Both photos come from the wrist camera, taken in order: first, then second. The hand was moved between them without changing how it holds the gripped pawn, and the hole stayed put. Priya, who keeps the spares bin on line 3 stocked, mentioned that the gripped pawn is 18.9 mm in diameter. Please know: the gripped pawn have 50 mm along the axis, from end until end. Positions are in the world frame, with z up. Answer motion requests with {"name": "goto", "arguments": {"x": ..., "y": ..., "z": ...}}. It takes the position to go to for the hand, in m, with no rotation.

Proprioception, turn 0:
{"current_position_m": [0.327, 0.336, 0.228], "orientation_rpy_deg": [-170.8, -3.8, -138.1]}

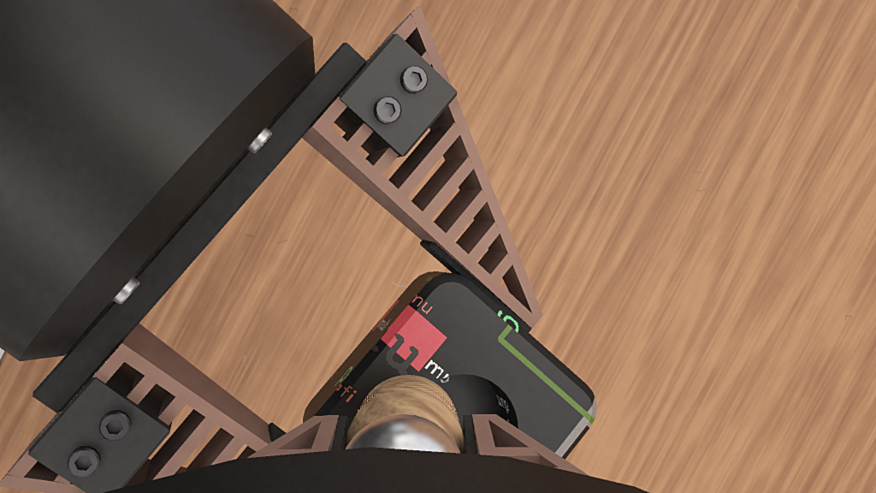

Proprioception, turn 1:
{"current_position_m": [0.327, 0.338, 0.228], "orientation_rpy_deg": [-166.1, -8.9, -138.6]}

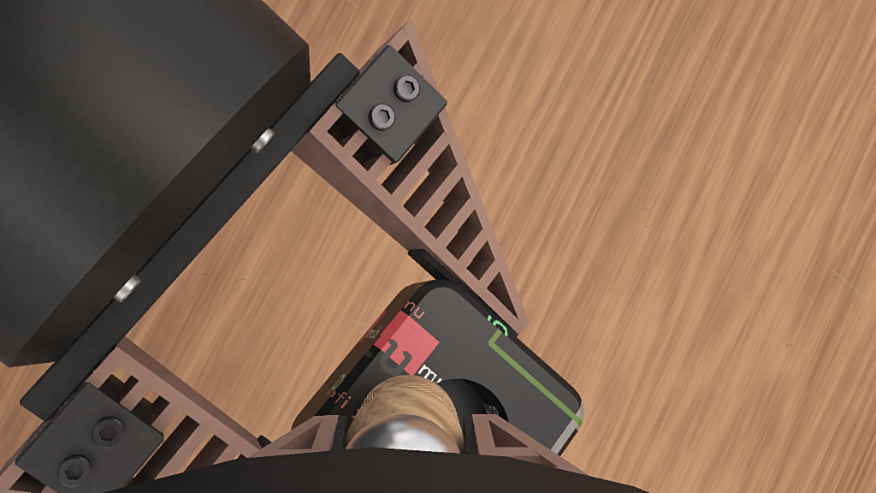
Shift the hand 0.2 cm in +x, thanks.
{"name": "goto", "arguments": {"x": 0.329, "y": 0.338, "z": 0.228}}
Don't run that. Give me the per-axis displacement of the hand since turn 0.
[0.000, 0.002, 0.000]
